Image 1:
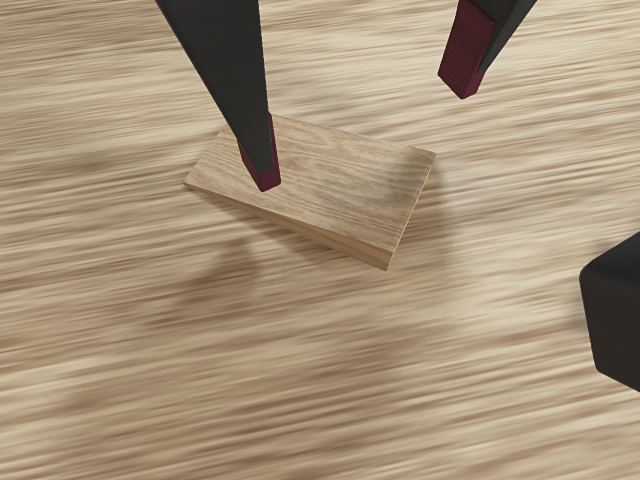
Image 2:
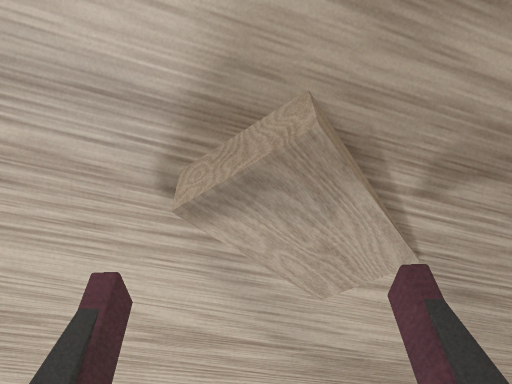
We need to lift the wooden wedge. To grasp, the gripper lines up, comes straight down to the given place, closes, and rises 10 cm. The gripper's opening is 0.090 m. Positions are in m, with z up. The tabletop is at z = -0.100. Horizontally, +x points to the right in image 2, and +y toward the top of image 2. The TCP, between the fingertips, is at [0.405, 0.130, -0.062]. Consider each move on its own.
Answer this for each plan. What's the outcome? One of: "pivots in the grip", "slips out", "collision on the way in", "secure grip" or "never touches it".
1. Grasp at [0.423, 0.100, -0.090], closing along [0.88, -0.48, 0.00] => slips out
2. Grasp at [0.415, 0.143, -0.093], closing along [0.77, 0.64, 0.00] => secure grip
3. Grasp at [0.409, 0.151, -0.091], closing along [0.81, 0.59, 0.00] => secure grip
